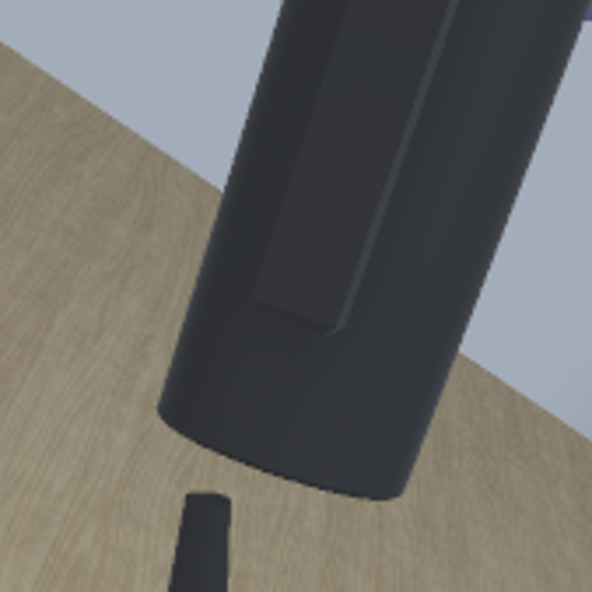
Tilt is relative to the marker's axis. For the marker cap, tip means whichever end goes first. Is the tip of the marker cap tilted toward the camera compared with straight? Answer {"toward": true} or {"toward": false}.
{"toward": true}
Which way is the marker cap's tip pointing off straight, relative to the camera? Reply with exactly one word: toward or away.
toward
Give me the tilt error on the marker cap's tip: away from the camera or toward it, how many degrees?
Toward the camera, 6.0°
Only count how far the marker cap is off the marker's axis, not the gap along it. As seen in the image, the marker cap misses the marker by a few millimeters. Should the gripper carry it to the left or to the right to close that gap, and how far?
To the left, 4 mm
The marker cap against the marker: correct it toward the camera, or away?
away
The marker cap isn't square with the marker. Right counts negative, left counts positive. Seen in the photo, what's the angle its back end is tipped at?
-12.0°
